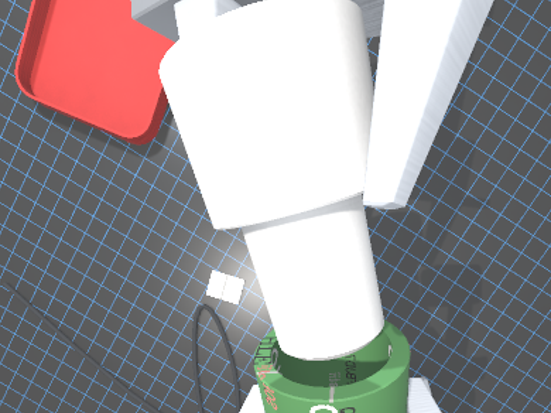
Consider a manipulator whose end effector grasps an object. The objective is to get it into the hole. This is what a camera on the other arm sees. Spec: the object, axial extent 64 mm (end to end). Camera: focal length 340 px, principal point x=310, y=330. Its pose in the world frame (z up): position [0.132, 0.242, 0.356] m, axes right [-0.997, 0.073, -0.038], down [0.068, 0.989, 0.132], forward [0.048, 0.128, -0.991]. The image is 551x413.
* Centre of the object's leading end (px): x=332, y=336
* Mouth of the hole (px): x=330, y=346
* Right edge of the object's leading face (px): x=377, y=326
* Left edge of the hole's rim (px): x=270, y=351
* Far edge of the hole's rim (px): x=327, y=317
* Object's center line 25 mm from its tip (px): x=309, y=246
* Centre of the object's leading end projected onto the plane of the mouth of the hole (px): x=333, y=346
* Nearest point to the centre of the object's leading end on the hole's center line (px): x=329, y=337
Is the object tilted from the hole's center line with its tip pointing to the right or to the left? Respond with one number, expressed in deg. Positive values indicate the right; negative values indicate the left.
+8
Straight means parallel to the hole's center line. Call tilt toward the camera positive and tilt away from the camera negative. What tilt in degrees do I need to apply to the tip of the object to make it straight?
-7°
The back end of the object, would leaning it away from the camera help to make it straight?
No
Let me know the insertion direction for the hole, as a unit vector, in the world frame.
[-0.02, 0.91, -0.41]
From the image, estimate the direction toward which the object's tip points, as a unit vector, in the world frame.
[-0.17, 0.94, -0.29]
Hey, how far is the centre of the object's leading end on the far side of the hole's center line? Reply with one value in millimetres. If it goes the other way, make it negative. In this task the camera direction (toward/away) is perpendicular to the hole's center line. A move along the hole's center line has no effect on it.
+0.3
